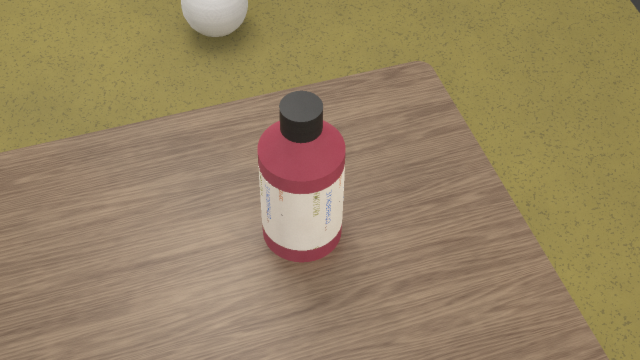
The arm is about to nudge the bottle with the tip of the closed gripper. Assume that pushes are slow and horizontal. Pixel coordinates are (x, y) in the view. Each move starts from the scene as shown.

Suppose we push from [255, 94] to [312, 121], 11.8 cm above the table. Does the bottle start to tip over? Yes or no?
Yes

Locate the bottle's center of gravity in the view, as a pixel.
[301, 183]

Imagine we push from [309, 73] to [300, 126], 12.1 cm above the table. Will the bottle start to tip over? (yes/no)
yes

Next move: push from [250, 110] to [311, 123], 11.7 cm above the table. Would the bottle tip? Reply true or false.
true

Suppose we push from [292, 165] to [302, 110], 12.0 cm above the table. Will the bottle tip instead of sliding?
Yes
